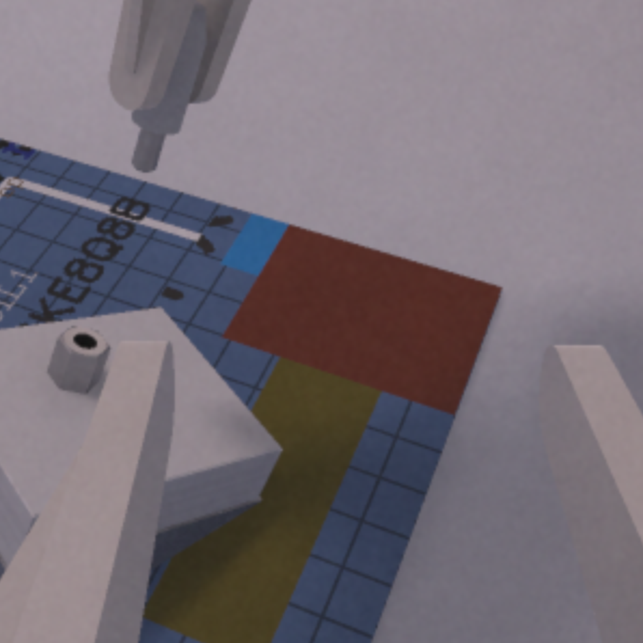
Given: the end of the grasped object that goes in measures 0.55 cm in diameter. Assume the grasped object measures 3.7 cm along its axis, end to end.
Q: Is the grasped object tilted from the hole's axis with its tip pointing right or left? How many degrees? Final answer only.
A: Right, 3°
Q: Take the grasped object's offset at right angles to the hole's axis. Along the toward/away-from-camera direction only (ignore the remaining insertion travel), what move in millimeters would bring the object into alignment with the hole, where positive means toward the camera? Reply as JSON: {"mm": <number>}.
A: {"mm": 2}
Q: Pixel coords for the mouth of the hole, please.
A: x=85, y=341
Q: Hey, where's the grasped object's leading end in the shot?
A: x=142, y=168
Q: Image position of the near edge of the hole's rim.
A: x=82, y=348
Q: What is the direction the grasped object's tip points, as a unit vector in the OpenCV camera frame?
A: [-0.30, 0.82, 0.49]
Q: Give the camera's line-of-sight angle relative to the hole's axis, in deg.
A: 54°
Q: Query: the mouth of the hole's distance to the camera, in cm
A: 24.8 cm
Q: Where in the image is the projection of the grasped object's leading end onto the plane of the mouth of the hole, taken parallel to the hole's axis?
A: x=85, y=335
